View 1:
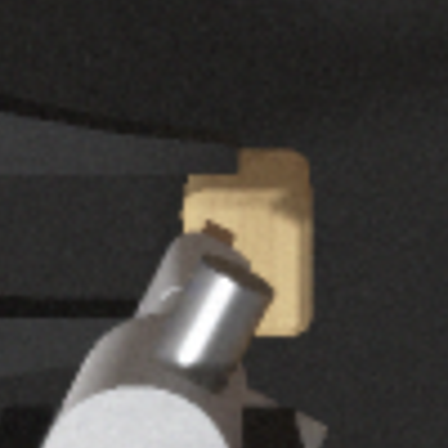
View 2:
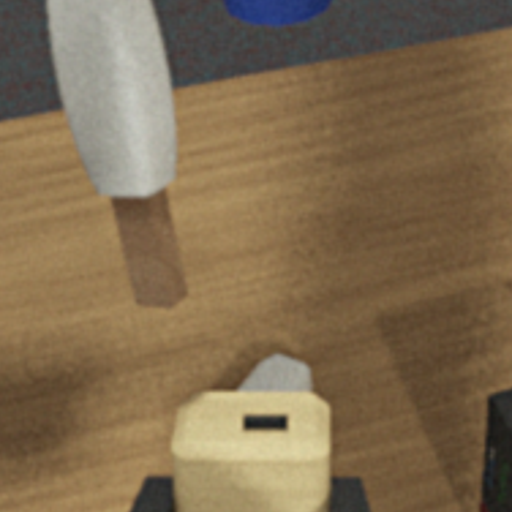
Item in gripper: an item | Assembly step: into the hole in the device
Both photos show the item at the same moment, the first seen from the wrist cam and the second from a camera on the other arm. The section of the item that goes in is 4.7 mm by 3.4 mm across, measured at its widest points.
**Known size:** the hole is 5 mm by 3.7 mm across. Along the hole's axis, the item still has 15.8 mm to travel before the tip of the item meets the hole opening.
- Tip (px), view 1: (211, 245)
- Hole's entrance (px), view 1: (233, 283)
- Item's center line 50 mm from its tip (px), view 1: (169, 376)
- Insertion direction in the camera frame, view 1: [-0.06, -0.12, 0.99]
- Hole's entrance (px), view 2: (265, 422)
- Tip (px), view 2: (162, 300)
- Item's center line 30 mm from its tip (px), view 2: (102, 25)
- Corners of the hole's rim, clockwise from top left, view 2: (244, 414), (288, 414), (287, 431), (242, 430)
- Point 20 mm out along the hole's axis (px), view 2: (261, 258)
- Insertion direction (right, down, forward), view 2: [-0.01, 0.97, 0.25]
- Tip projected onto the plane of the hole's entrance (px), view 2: (170, 429)
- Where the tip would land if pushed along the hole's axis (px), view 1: (216, 194)

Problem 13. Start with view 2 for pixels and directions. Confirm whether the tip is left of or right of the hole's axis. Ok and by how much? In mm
Left, 10.6 mm

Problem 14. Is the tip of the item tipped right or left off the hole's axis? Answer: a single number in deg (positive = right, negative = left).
9

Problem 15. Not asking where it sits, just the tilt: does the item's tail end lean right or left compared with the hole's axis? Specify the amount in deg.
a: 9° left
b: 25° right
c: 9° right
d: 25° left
a

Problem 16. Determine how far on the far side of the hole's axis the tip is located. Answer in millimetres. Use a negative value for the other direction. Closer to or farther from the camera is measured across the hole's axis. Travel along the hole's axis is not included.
-0.8

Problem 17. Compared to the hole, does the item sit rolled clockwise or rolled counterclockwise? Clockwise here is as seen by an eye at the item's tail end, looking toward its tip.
Clockwise

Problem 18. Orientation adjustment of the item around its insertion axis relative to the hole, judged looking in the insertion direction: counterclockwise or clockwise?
counterclockwise
